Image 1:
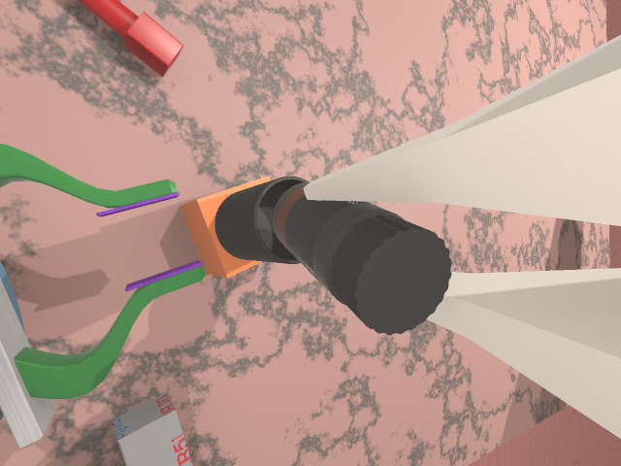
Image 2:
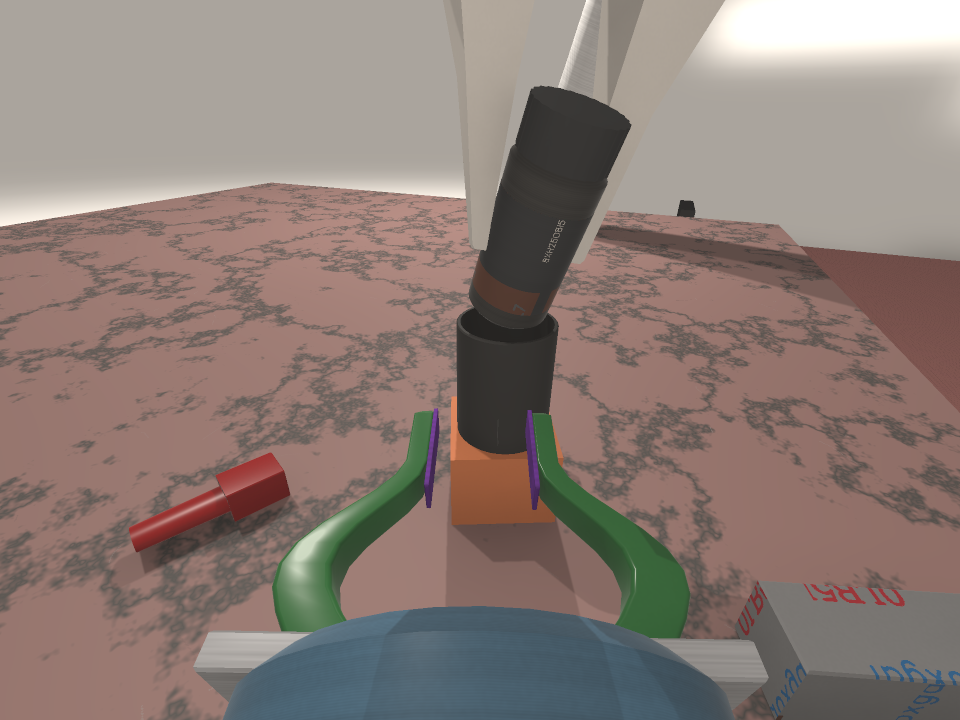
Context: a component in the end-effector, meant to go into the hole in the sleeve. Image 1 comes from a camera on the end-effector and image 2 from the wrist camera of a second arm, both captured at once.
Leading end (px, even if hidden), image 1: [305, 216]
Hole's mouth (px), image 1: [294, 220]
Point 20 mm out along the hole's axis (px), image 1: [325, 216]
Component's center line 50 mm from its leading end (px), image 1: [377, 264]
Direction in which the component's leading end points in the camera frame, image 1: [-0.38, -0.29, 0.88]
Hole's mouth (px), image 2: [507, 321]
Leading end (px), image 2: [506, 305]
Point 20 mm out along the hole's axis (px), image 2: [510, 262]
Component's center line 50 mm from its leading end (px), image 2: [563, 155]
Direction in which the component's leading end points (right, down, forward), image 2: [-0.25, 0.68, 0.69]
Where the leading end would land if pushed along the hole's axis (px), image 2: [505, 318]
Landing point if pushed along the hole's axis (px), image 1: [298, 217]
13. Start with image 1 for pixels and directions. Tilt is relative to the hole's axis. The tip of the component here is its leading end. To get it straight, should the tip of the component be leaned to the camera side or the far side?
Lean it 13.4° to the camera side.
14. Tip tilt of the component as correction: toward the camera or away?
As correction, the tip should be tilted 13.4° toward the camera.
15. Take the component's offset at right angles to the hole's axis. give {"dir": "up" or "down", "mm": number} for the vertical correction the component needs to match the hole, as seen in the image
{"dir": "down", "mm": 0.9}
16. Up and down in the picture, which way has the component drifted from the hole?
Up
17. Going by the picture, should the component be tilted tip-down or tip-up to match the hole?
tip-down
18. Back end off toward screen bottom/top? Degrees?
Toward screen bottom, 16.4°
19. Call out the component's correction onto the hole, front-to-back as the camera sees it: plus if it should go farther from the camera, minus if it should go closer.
-2.0 mm
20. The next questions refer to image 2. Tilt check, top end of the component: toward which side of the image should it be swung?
Left
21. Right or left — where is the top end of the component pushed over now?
It is pushed over to the right.
